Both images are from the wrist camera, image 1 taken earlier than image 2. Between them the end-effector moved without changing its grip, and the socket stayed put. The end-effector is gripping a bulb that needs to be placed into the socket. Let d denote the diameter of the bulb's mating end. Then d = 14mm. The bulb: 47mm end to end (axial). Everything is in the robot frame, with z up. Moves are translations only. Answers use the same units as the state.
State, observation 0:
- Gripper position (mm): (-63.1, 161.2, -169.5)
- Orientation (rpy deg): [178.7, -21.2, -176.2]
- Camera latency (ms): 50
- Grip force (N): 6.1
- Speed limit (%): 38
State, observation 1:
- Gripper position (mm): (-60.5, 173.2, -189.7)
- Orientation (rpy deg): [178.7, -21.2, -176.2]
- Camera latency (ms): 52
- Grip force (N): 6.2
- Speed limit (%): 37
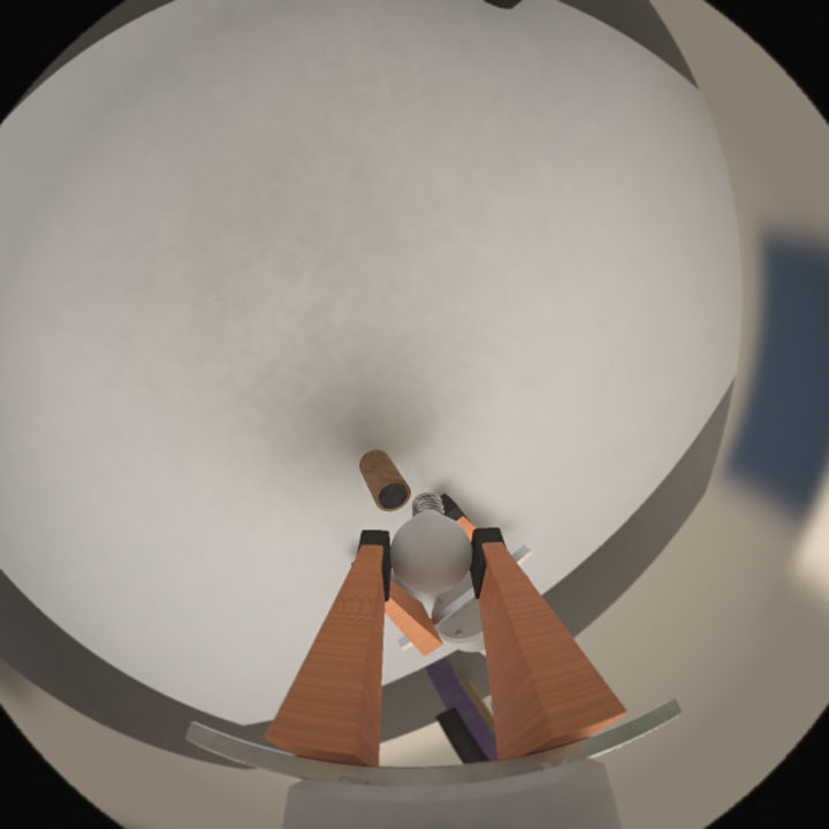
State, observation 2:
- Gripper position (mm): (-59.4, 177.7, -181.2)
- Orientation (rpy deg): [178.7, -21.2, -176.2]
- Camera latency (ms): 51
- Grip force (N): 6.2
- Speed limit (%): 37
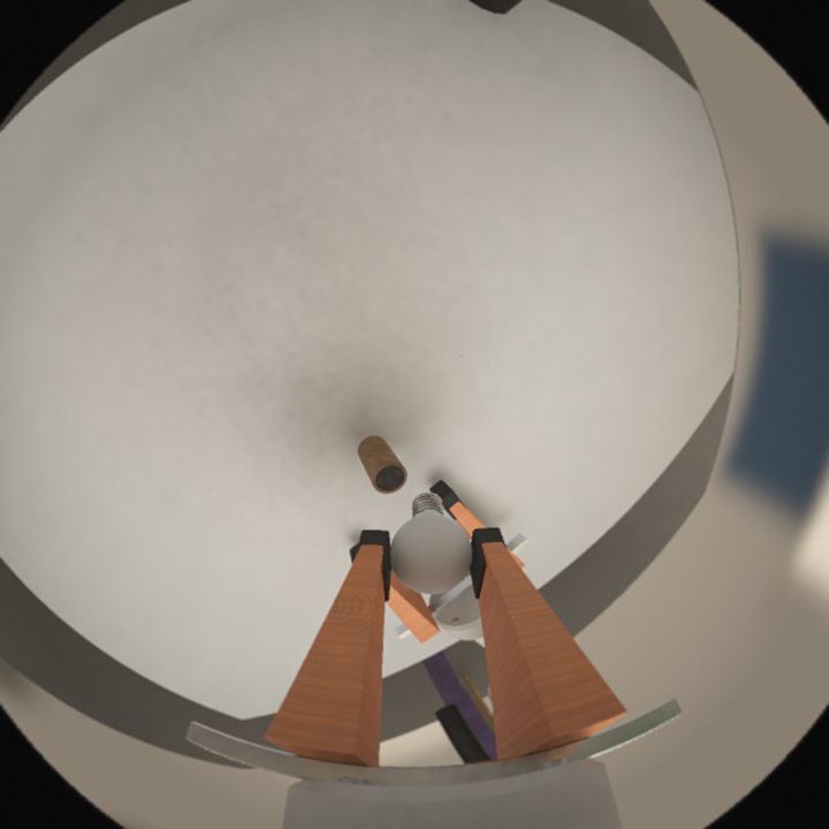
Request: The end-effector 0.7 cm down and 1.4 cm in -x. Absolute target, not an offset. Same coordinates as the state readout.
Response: (-73.4, 177.7, -188.2)
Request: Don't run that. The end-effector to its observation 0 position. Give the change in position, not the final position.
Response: (-3.7, -16.5, 11.7)
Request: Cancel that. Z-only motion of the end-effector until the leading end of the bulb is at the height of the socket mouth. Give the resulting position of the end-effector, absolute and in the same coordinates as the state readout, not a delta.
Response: (-59.4, 177.7, -200.1)
